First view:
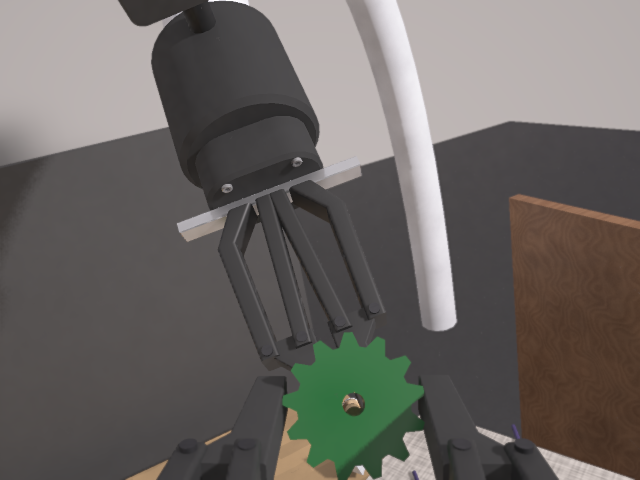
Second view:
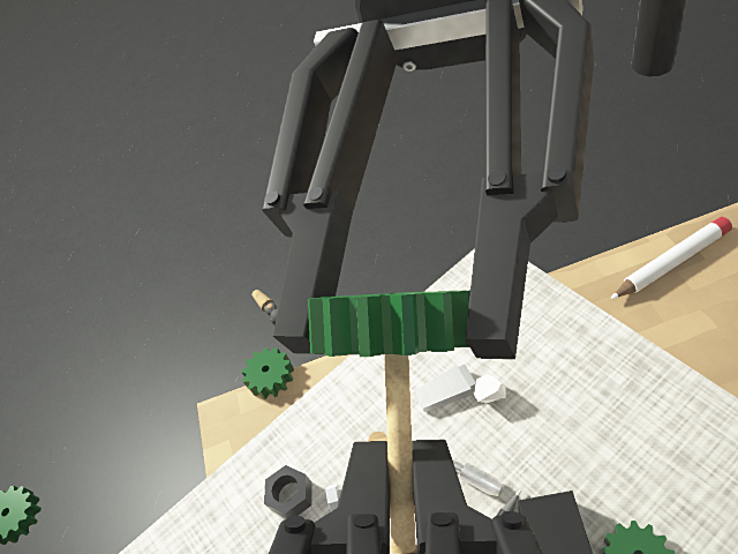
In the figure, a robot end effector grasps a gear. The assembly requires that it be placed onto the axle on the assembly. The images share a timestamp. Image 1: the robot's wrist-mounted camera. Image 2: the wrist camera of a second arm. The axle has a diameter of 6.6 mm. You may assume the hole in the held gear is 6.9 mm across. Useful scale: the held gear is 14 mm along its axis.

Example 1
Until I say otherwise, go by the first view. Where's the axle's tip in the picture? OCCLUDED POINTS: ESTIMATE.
(354, 416)
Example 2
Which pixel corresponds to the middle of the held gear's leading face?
(352, 403)
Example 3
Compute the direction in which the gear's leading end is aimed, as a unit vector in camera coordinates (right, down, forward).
[0.03, 0.27, 0.96]
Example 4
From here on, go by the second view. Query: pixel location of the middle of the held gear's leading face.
(393, 346)
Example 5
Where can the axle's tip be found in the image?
(396, 350)
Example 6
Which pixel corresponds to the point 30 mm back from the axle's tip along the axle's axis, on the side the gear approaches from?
(392, 239)
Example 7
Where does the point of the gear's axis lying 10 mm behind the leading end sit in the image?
(391, 309)
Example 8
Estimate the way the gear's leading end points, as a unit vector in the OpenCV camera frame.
[0.05, 1.00, -0.02]
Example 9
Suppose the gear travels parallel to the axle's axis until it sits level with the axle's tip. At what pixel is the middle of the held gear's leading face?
(393, 352)
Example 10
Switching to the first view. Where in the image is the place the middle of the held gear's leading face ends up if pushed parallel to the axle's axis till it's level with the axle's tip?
(352, 403)
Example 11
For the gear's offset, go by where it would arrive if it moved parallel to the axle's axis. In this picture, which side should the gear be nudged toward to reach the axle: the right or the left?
It should be nudged toward the right.
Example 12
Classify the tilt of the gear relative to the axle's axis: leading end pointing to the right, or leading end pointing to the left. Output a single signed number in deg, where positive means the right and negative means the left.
-1
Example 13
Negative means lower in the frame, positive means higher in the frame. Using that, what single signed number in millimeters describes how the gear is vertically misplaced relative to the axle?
+4 mm
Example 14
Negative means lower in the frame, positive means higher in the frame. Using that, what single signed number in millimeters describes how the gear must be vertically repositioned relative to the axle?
-4 mm
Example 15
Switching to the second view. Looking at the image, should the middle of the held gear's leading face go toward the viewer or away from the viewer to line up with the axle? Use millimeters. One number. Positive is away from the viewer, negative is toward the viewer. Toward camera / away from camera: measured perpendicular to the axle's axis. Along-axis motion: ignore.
4
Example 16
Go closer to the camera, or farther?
Farther.
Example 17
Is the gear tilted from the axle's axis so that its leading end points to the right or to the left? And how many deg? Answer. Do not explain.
1° right
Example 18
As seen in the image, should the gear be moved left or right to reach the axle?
Right
